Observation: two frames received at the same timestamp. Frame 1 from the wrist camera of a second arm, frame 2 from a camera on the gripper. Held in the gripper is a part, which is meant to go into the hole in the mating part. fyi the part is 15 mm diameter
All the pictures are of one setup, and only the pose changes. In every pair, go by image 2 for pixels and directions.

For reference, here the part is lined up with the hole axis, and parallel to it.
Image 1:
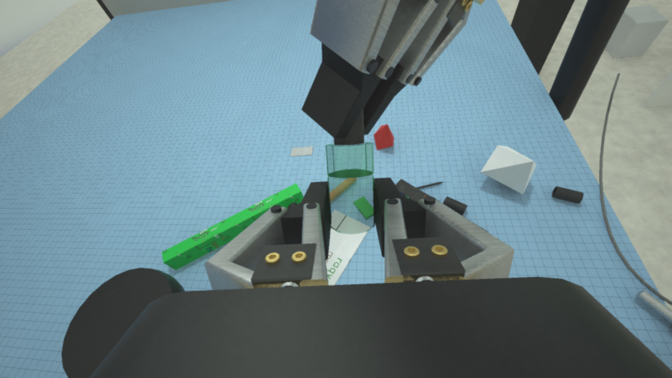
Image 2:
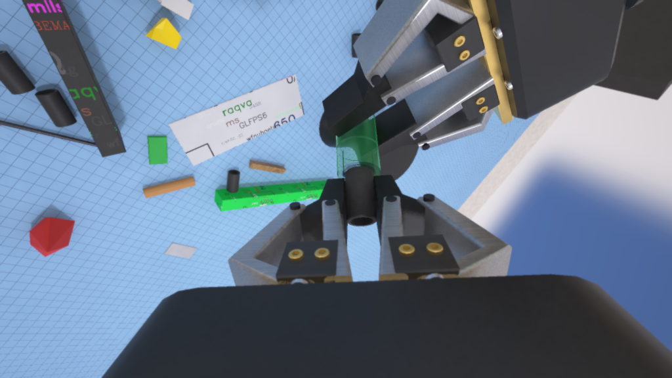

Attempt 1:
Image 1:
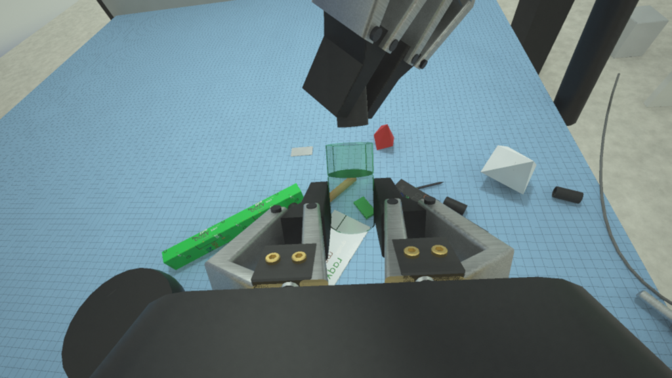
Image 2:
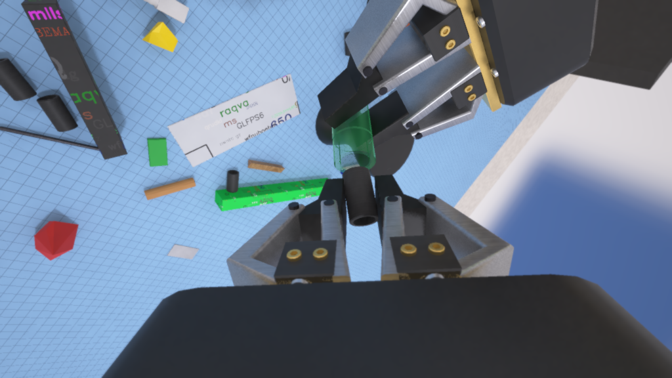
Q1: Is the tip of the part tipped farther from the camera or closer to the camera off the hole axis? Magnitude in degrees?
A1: 0.0 degrees
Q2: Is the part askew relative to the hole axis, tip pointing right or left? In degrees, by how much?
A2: Left, 4.0 degrees
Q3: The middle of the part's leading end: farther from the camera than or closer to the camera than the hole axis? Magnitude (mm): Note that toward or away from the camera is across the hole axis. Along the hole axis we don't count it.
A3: Closer, 2.5 mm
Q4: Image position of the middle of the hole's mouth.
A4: (354, 162)

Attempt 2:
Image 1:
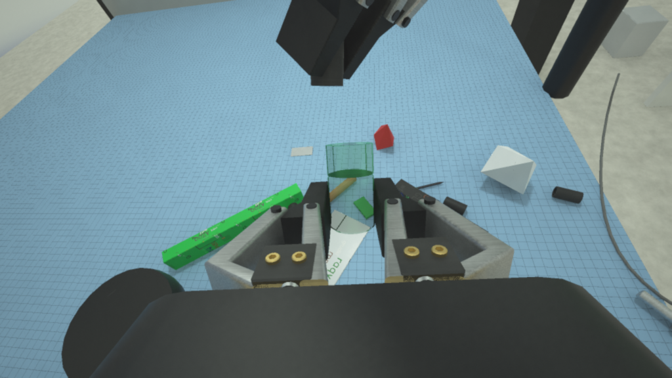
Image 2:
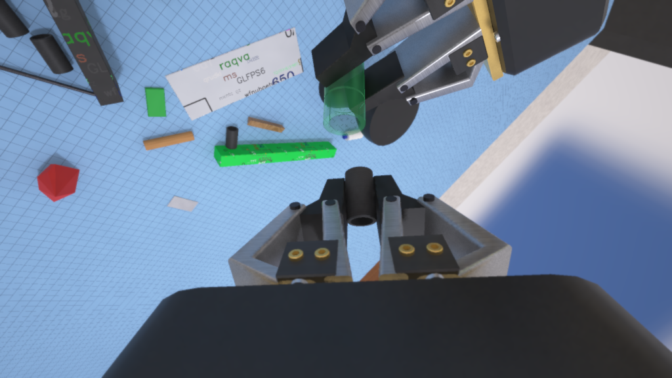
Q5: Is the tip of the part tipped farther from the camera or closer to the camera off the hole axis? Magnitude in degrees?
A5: Farther, 6.6 degrees
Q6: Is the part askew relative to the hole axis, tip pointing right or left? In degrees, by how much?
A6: Left, 2.5 degrees
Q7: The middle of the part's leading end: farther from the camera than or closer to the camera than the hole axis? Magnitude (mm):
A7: Farther, 5.7 mm
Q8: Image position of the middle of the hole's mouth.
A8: (344, 124)
